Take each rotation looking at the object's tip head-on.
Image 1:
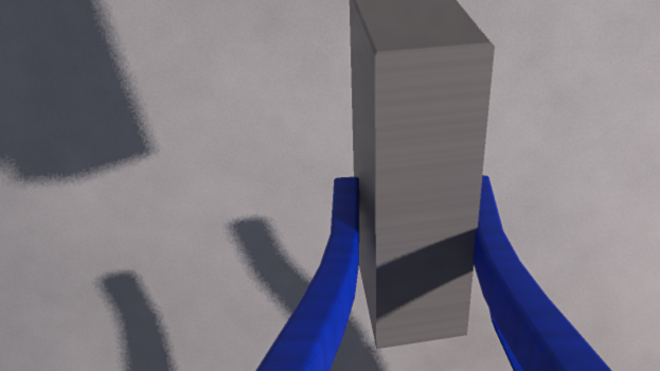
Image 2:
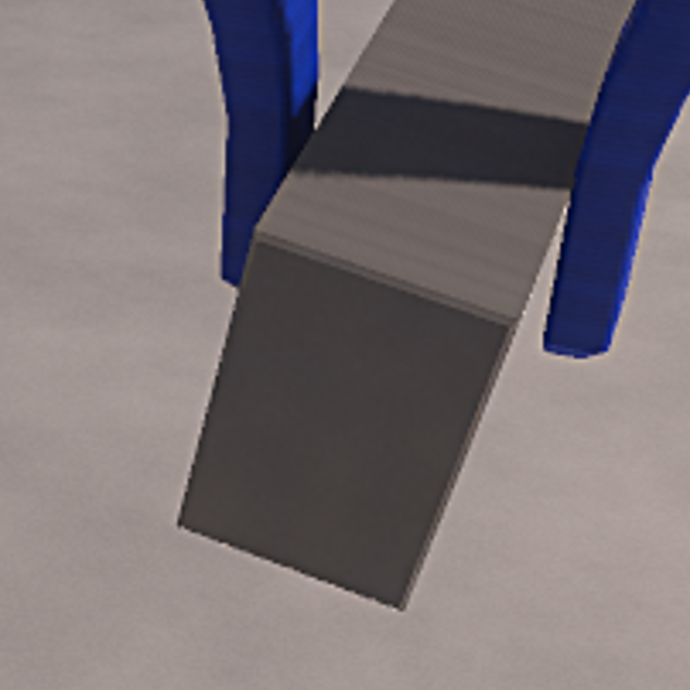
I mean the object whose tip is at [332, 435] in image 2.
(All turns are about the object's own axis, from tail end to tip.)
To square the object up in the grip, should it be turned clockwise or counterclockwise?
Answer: counterclockwise
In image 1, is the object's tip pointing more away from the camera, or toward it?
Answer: away
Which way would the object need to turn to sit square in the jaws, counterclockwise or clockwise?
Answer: counterclockwise
